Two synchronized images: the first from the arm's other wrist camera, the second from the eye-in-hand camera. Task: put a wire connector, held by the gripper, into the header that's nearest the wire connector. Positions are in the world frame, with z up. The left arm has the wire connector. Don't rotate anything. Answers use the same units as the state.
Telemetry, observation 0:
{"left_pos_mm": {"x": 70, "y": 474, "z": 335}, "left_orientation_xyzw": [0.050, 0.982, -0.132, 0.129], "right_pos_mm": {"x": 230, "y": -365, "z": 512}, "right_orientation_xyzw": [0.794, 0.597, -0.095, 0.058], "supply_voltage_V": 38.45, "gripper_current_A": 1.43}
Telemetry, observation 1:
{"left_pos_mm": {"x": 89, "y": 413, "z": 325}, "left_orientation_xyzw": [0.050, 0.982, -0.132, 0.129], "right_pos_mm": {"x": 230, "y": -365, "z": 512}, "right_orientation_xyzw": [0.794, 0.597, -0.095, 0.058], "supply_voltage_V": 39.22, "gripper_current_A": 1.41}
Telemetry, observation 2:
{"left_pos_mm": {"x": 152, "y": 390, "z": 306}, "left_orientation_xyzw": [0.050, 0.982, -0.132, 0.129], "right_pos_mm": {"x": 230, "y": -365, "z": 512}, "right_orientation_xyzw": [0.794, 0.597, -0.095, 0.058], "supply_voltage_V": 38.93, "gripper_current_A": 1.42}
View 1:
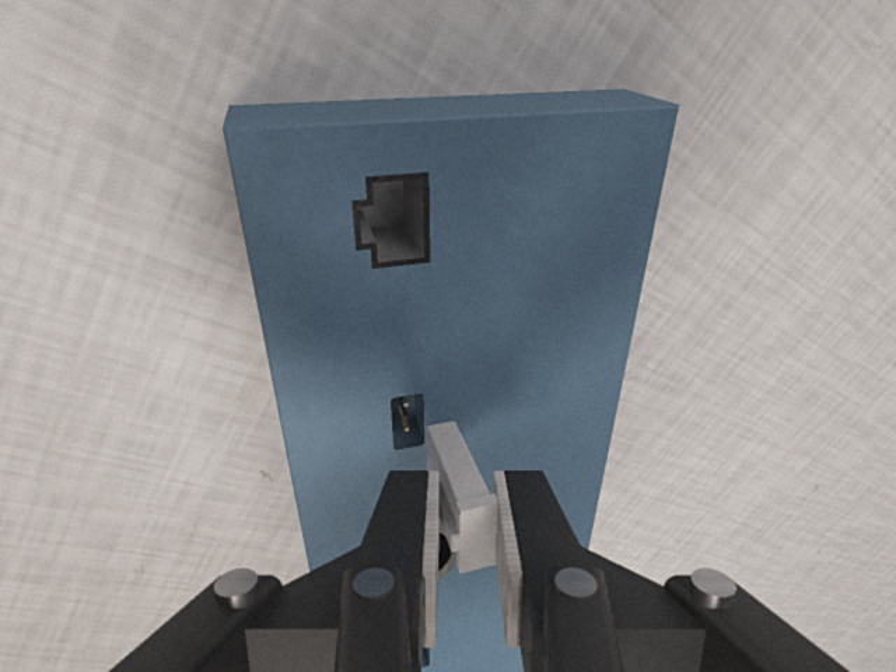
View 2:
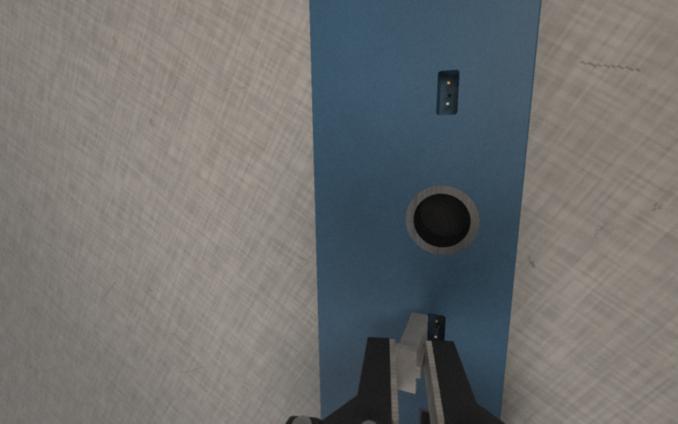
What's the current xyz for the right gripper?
{"x": 230, "y": -365, "z": 512}
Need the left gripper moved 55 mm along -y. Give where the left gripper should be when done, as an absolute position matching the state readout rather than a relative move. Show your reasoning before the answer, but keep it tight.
Now at {"x": 152, "y": 390, "z": 306}
Move by {"x": 0, "y": -55, "z": 0}
x: 152 + 0 = 152
y: 390 - 55 = 335
z: 306 + 0 = 306
Answer: {"x": 152, "y": 335, "z": 306}
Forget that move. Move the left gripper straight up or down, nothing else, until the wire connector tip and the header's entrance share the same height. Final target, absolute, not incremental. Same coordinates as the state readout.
{"x": 152, "y": 390, "z": 301}
